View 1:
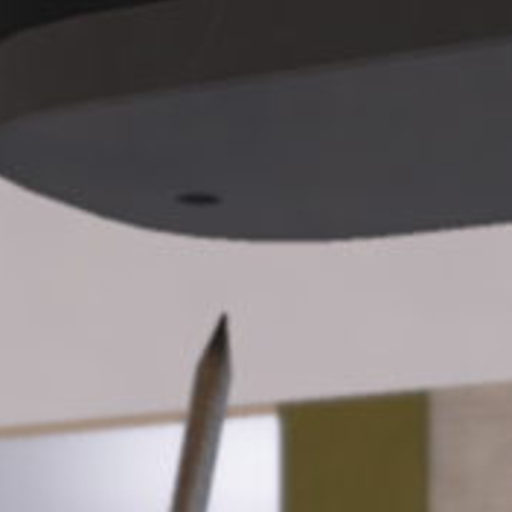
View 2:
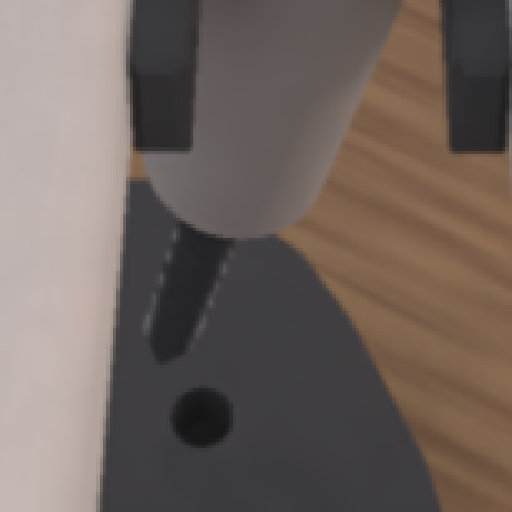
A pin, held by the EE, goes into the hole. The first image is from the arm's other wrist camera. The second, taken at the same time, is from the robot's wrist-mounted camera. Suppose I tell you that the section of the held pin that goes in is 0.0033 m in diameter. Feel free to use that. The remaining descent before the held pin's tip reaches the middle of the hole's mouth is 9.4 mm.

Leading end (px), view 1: [224, 312]
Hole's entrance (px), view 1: [198, 199]
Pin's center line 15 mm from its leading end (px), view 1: [192, 488]
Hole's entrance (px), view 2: [202, 417]
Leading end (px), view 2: [160, 361]
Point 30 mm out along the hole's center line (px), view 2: [177, 219]
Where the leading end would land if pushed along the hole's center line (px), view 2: [169, 415]
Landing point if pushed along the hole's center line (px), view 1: [223, 199]
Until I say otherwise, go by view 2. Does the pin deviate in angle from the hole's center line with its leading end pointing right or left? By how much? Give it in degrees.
Left, 11°
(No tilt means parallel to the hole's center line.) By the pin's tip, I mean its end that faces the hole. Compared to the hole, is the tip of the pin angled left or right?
Left.
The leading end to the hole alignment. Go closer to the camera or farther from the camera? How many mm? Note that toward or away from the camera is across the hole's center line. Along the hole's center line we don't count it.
Closer, 0.4 mm
